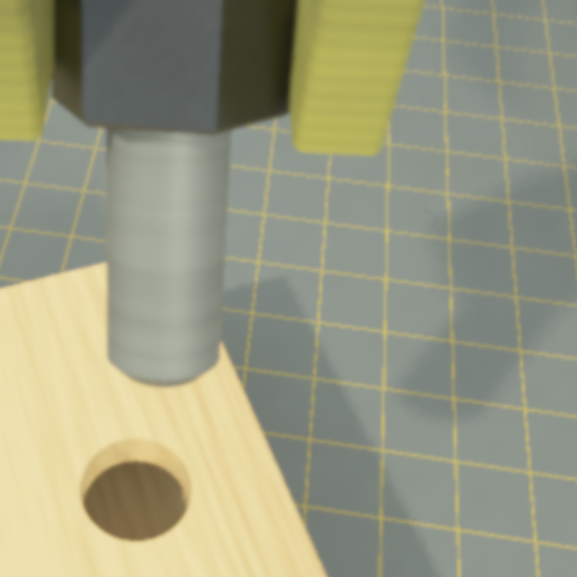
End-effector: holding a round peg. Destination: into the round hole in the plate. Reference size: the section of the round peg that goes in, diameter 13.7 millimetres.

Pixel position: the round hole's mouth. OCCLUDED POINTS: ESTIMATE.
(135, 488)

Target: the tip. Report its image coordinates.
(162, 369)

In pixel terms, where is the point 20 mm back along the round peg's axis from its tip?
(166, 211)

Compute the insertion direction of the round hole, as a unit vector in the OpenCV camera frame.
[-0.02, 0.59, 0.81]

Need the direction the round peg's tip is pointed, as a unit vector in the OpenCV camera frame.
[-0.02, 0.92, 0.38]

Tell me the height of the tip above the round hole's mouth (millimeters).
30.1

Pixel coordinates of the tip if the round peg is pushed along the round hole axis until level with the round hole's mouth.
(156, 477)

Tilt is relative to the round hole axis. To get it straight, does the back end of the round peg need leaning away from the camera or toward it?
Toward the camera

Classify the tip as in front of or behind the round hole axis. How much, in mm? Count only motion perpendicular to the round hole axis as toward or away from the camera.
1.8 mm behind

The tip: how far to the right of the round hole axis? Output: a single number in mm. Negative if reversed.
+3.0
